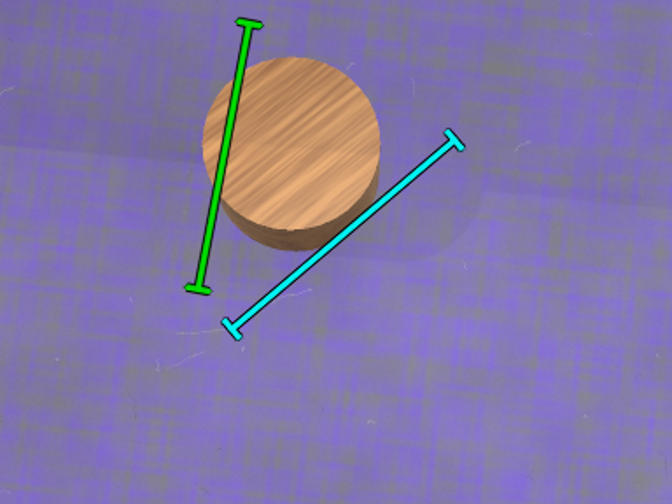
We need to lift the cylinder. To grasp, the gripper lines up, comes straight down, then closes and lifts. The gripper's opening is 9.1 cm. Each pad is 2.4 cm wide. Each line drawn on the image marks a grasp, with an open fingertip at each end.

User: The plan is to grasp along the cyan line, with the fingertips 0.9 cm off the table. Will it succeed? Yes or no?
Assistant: No
